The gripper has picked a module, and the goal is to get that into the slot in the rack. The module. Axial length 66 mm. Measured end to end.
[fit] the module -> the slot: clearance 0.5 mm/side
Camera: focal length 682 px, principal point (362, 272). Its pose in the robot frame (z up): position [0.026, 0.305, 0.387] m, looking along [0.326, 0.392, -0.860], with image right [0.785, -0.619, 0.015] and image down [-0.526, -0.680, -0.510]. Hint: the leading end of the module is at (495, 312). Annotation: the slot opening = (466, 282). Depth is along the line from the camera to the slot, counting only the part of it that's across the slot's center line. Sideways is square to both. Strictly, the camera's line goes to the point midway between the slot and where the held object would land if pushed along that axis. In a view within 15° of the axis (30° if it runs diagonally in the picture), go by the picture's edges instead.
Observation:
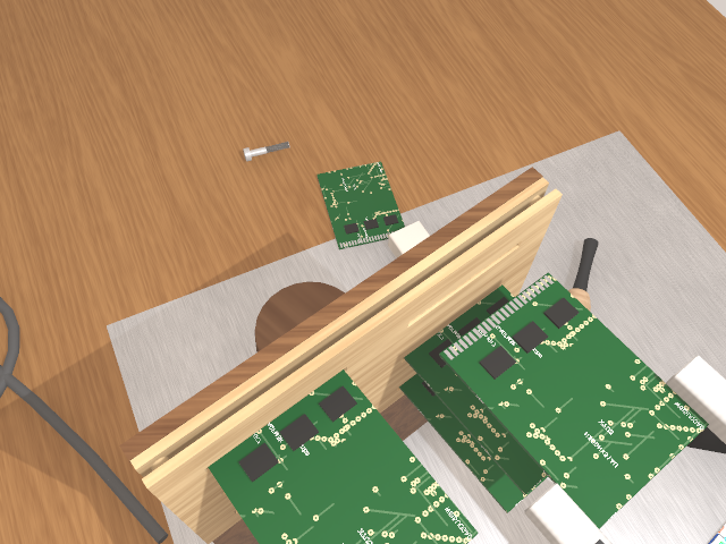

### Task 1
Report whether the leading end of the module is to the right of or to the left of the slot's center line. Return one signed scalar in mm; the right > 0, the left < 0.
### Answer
-0.1
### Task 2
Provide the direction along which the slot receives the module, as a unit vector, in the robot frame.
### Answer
[0.00, 1.00, 0.00]
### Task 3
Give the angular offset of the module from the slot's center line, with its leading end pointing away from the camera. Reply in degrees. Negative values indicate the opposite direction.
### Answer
0
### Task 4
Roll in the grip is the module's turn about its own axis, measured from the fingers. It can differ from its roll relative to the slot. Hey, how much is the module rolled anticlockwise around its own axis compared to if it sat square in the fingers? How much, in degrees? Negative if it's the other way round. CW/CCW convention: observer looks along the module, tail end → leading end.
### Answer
-6
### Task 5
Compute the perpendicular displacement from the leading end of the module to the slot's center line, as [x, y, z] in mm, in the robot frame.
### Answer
[0.1, 0.0, 0.1]
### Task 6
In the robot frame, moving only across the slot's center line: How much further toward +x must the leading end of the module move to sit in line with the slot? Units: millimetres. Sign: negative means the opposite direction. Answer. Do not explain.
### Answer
0.1
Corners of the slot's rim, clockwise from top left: (410, 322), (520, 242), (518, 246), (409, 325)
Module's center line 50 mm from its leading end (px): (613, 432)
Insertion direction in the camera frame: [-0.62, -0.68, 0.39]
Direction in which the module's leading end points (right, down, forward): [-0.61, -0.68, 0.40]
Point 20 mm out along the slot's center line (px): (509, 326)
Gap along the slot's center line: 13.7 mm
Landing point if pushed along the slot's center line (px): (466, 283)
